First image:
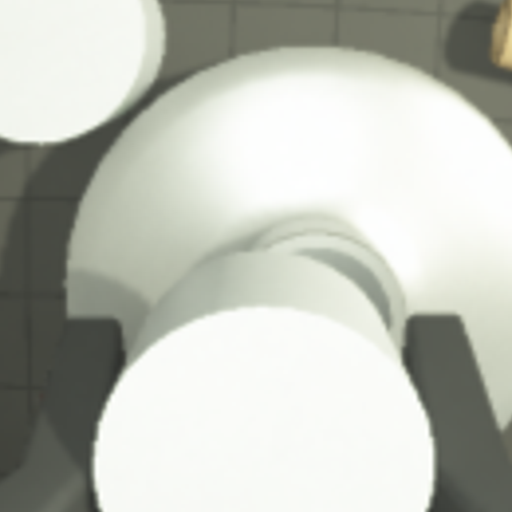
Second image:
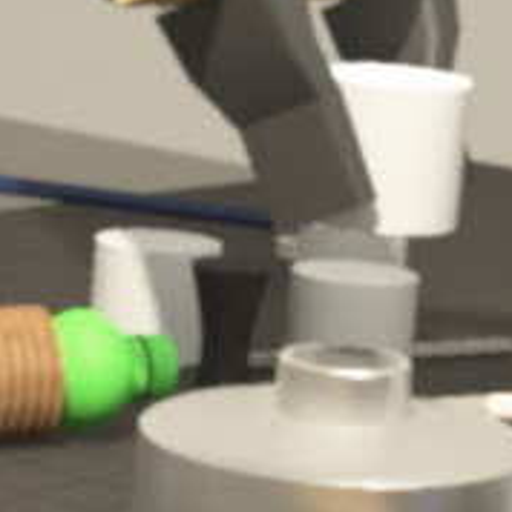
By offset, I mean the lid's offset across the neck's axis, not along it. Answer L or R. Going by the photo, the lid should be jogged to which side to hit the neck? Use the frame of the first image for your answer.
R
